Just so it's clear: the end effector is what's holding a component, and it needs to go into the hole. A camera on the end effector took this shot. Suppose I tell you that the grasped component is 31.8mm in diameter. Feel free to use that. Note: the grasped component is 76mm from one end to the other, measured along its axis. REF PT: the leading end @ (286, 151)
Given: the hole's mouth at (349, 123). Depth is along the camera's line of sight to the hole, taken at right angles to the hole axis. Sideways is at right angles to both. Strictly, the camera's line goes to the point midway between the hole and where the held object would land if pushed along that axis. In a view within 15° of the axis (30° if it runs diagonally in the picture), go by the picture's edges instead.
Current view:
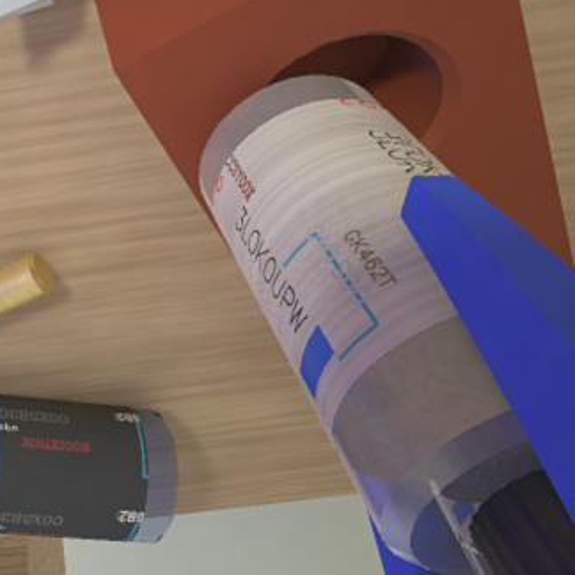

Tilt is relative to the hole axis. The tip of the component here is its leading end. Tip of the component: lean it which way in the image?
Right
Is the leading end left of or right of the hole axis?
left
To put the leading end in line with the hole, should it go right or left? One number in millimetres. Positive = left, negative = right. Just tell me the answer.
-11
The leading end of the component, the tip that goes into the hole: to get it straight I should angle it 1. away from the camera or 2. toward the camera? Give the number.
2
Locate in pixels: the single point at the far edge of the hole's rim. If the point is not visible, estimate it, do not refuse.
(379, 179)
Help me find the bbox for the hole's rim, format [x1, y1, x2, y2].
[253, 41, 448, 193]
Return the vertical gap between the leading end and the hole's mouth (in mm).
4 mm
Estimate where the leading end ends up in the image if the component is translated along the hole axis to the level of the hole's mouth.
(279, 138)
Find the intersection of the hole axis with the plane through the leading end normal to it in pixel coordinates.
(357, 136)
